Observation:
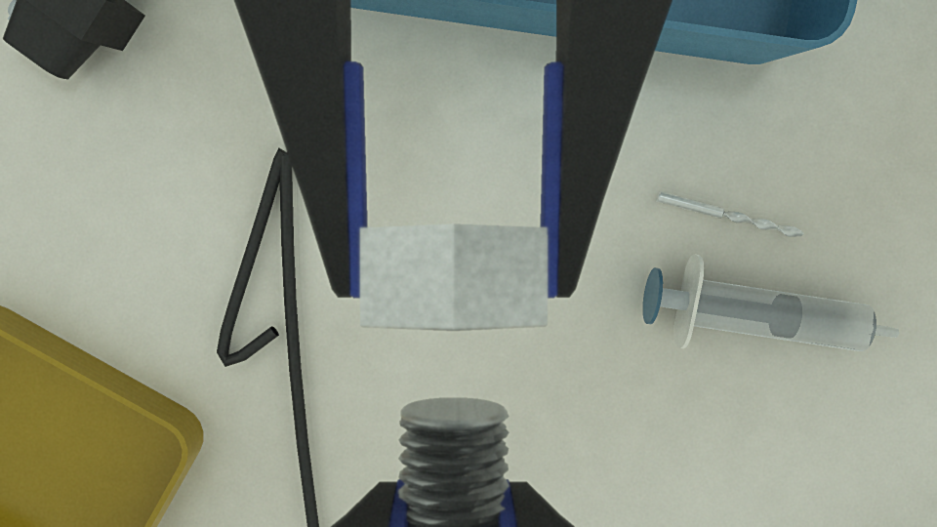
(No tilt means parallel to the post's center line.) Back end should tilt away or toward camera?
toward

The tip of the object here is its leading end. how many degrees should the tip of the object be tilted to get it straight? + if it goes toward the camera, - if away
-3.0°

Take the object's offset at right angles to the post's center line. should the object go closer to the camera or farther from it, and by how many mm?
closer to the camera, 3 mm
